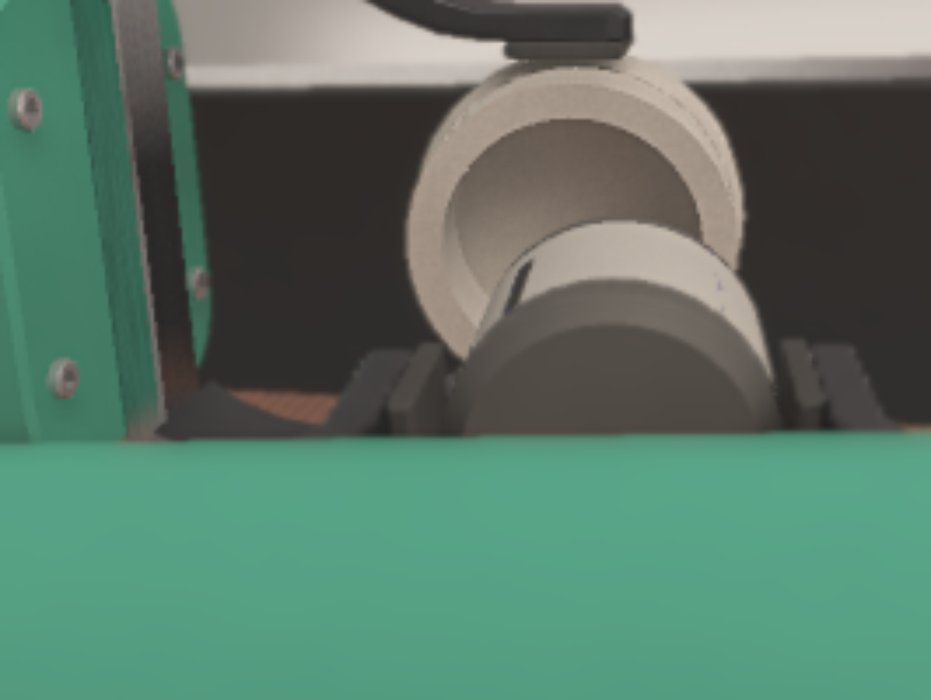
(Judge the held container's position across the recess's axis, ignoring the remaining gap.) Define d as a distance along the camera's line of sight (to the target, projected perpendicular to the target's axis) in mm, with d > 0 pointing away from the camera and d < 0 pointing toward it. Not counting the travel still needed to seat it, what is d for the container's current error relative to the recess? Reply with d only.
2.0
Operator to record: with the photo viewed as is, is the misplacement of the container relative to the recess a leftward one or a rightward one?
Rightward
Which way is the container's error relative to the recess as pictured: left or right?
Right
